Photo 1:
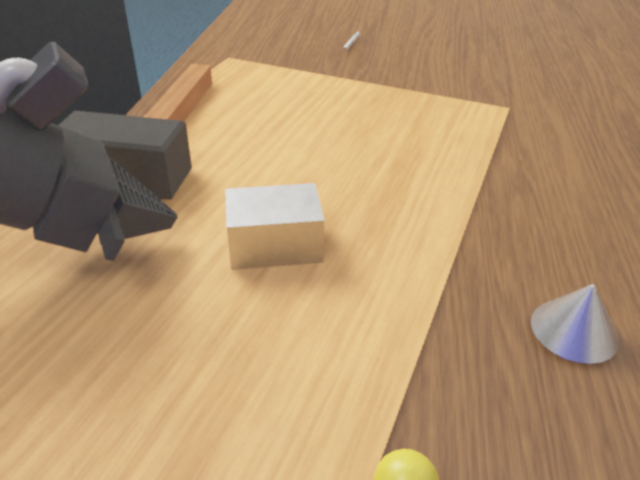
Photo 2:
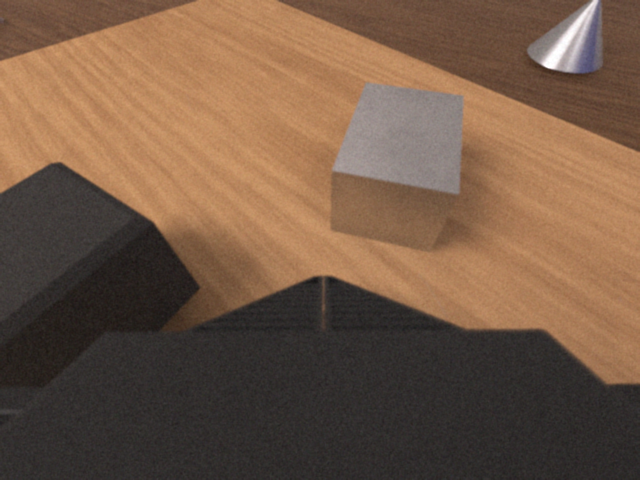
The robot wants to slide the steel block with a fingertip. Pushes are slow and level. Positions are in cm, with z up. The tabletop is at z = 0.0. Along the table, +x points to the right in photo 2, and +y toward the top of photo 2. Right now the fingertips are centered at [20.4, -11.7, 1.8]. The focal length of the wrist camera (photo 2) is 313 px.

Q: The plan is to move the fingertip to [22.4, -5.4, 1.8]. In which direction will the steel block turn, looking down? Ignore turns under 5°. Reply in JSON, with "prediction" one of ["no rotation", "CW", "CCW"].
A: {"prediction": "CW"}

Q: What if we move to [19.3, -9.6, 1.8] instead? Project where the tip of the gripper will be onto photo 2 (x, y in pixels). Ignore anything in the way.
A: [295, 239]

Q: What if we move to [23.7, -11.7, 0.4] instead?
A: [406, 305]
